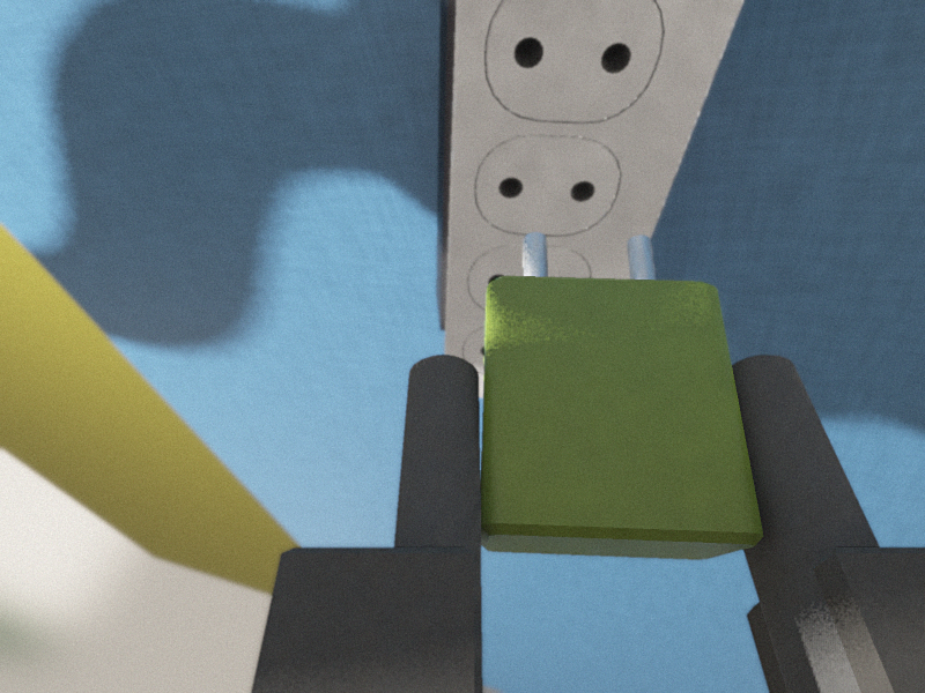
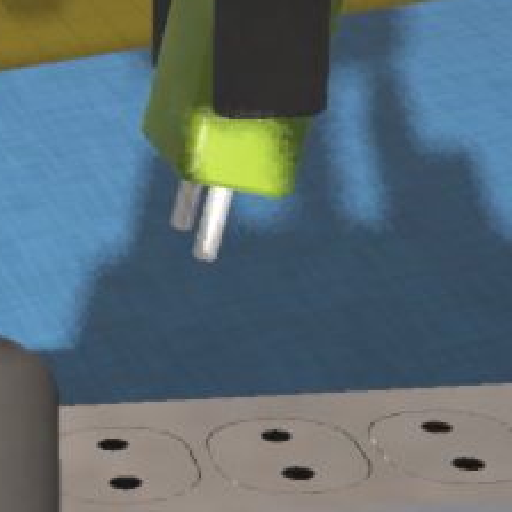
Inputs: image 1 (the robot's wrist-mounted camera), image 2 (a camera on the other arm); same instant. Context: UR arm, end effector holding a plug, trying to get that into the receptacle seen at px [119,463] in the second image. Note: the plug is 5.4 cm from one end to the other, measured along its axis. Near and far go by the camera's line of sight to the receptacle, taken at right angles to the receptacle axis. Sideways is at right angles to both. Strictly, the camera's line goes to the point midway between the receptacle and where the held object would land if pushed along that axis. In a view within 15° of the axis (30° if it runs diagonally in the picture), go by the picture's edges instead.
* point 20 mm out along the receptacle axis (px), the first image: [584, 100]
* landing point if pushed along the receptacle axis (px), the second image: [189, 458]
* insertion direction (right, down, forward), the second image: [0.02, 0.95, 0.32]
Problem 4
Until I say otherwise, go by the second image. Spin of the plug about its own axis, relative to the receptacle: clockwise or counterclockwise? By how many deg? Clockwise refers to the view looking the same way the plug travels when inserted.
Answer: counterclockwise, 3 deg
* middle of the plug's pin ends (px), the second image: [191, 242]
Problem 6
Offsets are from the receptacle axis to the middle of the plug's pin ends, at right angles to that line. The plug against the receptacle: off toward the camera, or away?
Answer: away
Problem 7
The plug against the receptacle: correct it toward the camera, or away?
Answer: toward the camera
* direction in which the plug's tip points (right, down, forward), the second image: [-0.21, 0.93, 0.31]
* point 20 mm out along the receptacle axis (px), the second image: [118, 367]
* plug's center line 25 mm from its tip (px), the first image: [594, 361]
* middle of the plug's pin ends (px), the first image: [586, 238]
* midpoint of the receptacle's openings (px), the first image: [572, 55]
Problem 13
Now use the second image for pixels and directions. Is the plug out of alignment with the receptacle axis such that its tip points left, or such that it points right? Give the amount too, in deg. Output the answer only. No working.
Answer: left, 13 deg
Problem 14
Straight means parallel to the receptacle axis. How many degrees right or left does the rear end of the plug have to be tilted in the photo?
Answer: 13° left.
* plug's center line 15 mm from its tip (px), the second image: [211, 166]
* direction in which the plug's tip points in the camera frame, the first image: [0.04, -0.90, 0.44]
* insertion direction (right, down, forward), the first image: [0.00, -0.77, 0.63]
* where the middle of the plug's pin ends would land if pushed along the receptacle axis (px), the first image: [561, 118]
